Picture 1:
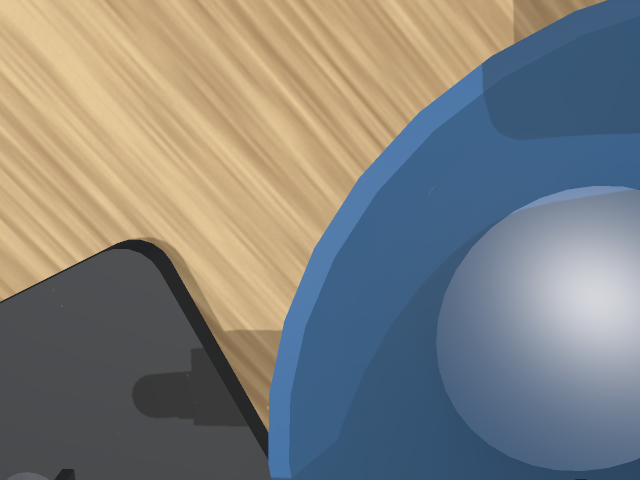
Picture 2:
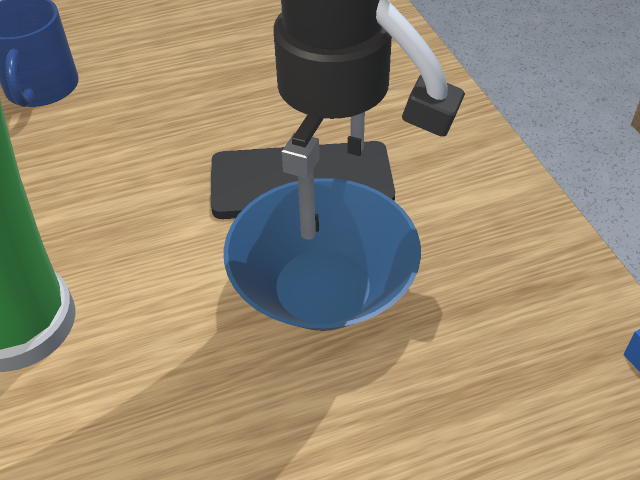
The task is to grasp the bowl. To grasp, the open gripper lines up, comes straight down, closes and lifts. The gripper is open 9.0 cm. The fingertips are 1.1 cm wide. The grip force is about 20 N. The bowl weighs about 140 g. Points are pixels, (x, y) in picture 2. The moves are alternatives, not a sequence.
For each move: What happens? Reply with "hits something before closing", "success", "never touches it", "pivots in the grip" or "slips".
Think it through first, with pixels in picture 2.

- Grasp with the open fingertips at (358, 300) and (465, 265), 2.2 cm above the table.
Way in: clear.
The fingers overlap it by 2.9 cm from their tips.
Width at the pads: 2.6 cm
Once gripped, the pads press on it about 25° from head-on.
Weight: about 140 g
Center of mass: (322, 271), 6.2 cm horizontally from the middle of where it's gripped
That's more twist than the pads can resist.
Answer: pivots in the grip

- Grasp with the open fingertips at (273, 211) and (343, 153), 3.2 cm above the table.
Way in: a finger hits the bowl at (270, 194).
Answer: hits something before closing
